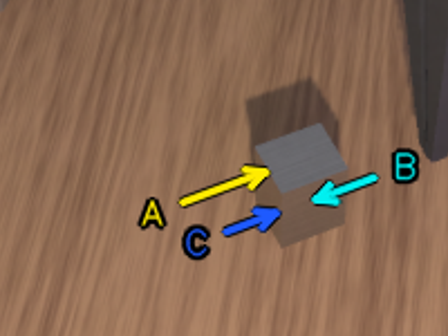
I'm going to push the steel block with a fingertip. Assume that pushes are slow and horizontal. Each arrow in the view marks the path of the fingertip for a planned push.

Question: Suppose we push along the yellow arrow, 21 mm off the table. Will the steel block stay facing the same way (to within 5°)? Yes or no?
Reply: No
